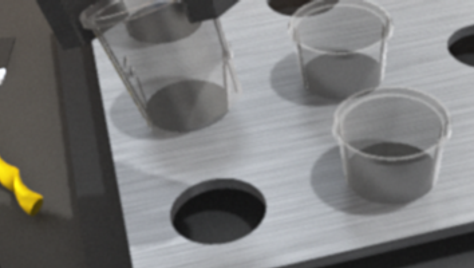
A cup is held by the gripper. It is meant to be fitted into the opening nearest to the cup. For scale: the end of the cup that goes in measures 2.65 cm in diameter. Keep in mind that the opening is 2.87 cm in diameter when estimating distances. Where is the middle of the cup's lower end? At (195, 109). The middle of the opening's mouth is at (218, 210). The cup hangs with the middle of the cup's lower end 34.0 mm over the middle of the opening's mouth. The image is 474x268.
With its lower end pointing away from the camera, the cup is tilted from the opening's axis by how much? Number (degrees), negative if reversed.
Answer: -18
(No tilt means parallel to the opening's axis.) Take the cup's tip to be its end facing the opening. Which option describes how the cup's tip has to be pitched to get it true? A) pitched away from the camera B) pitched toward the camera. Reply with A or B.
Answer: A
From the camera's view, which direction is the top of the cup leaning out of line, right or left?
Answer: Left
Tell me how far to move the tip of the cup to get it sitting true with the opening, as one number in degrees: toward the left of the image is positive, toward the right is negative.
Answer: 12°
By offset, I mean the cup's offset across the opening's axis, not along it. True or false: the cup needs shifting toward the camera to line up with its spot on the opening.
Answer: True
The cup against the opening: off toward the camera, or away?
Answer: away
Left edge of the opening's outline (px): (170, 218)
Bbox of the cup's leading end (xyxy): [149, 86, 242, 133]
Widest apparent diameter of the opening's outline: 98 px
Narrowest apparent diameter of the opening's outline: 66 px
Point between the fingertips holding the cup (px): (157, 19)
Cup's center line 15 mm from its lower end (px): (172, 55)
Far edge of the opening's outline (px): (212, 179)
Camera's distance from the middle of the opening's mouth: 25.5 cm
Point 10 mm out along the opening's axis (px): (213, 184)
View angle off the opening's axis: 48°
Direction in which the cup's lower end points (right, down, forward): [0.31, 0.78, 0.55]
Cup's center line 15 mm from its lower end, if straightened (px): (186, 60)
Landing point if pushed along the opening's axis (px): (214, 204)
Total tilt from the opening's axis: 22°
